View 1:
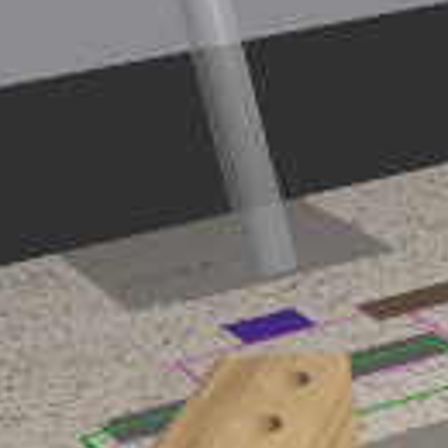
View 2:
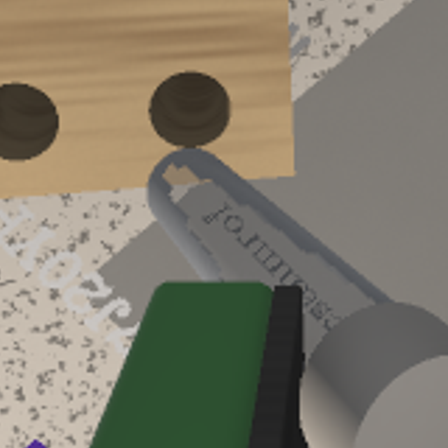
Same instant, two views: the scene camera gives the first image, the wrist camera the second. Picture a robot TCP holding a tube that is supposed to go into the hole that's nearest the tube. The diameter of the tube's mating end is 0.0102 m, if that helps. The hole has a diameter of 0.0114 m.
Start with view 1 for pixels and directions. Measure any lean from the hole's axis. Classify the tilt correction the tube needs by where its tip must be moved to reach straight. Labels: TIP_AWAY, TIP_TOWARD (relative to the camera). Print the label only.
TIP_AWAY

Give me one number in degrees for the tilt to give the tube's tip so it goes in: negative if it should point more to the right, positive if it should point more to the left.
+7°

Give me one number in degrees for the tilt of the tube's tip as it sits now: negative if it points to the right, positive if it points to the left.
-7°

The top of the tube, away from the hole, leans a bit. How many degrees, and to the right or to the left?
7° to the left

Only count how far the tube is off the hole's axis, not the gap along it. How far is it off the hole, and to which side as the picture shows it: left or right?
0.9 mm to the right

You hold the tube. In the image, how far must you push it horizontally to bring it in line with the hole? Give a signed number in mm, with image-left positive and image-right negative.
+0.9 mm

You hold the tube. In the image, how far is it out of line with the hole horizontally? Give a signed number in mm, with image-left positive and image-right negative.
-0.9 mm
